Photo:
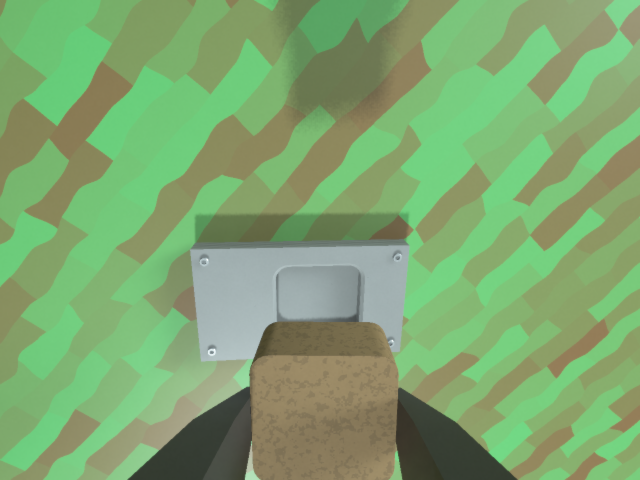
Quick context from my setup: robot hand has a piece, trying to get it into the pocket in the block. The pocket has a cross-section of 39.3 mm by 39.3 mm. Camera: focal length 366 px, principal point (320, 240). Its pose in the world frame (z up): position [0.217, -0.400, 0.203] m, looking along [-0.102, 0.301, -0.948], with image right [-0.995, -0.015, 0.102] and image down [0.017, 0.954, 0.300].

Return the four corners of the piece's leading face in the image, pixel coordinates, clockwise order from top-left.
(262, 321), (386, 322), (382, 431), (265, 430)

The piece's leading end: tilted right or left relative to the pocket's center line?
right

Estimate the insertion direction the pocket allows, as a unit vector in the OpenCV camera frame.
[-0.10, -0.30, 0.95]

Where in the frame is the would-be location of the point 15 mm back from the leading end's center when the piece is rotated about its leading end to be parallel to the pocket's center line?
(330, 414)

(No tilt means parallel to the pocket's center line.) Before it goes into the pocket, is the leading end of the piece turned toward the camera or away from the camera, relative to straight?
away

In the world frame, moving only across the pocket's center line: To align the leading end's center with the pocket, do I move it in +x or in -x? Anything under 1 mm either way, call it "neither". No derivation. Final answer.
-x

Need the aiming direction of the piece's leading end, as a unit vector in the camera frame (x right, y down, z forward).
[0.01, -0.19, 0.98]

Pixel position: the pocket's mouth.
(318, 306)

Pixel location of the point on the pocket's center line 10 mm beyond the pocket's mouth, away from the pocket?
(321, 317)

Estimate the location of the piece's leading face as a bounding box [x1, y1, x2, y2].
[262, 321, 386, 431]

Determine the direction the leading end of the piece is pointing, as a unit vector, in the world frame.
[-0.11, 0.11, -0.99]

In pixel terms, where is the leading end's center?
(323, 378)

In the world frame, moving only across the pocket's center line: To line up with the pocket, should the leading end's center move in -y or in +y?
+y

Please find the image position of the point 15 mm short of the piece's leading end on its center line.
(323, 409)

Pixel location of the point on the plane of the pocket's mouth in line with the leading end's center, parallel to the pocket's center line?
(309, 295)

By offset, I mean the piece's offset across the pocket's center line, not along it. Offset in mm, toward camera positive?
6.5 mm

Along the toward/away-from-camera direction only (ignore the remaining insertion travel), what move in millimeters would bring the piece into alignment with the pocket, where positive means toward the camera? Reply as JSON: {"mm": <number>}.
{"mm": -6.5}

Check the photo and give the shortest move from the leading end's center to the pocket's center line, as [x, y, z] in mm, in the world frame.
[-4.3, 5.8, 0.0]

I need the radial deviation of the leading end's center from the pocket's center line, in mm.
7.2

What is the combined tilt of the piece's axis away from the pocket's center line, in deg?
9
